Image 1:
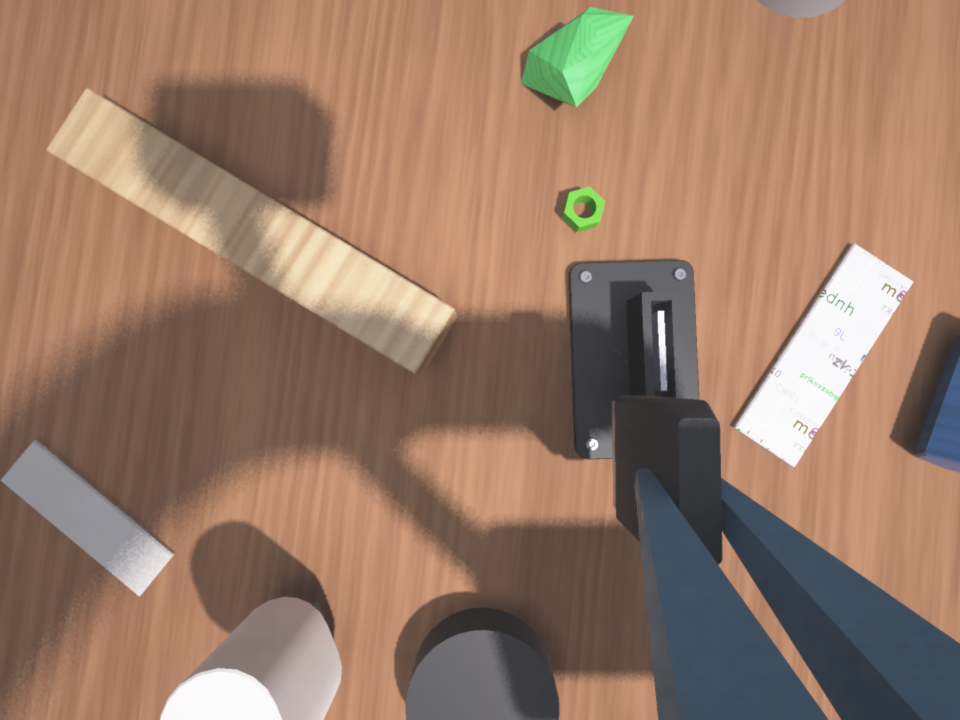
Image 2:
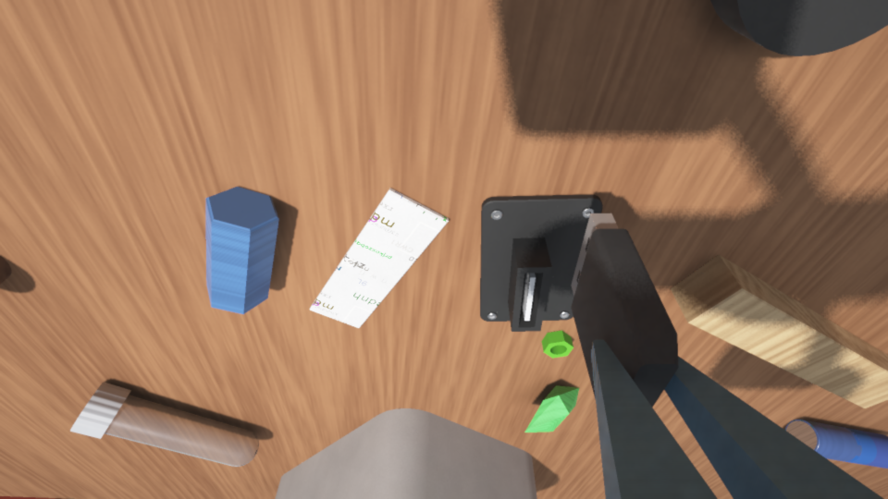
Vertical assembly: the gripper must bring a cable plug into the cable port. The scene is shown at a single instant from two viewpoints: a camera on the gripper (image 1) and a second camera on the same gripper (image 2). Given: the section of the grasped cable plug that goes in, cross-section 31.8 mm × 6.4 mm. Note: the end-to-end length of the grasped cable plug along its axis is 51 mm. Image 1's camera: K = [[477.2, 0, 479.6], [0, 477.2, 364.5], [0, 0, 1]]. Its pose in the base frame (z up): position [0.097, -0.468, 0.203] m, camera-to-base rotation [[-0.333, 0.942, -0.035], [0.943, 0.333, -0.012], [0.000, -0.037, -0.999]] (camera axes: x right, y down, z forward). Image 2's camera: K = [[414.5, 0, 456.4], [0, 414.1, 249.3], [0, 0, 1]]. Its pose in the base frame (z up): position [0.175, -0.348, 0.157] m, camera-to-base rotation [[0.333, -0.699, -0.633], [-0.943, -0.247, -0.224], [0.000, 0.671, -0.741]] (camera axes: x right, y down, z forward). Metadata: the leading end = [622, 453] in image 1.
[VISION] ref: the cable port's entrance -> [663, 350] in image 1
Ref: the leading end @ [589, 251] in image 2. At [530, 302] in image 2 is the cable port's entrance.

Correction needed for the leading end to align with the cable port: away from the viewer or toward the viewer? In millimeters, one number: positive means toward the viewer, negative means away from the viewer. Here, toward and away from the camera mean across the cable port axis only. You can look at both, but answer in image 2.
-25
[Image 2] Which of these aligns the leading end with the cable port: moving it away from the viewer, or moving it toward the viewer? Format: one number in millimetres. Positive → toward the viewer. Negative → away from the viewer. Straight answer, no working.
-25
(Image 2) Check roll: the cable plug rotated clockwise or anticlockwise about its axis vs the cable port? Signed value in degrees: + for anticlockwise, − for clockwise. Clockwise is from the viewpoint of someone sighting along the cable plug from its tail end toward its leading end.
-2
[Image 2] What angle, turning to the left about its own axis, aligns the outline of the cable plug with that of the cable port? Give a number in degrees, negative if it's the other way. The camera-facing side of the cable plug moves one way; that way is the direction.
2
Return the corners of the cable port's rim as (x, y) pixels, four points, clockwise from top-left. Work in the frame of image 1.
[650, 300], [671, 300], [676, 400], [655, 401]
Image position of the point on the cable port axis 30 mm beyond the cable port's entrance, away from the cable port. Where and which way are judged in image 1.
[708, 342]
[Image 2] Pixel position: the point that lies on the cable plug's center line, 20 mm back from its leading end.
[605, 298]
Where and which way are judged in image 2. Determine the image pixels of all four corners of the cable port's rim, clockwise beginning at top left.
[524, 273], [543, 272], [534, 327], [518, 327]
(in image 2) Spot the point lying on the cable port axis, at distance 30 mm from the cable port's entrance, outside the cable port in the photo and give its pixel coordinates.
[541, 370]
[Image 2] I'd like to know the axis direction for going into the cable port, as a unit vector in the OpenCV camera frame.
[0.00, -0.67, 0.74]
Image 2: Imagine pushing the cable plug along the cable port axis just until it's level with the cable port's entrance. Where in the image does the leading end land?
[585, 240]
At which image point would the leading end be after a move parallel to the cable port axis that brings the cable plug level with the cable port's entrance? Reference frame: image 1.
[617, 450]
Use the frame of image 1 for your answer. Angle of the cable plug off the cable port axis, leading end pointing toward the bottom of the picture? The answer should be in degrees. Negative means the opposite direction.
0
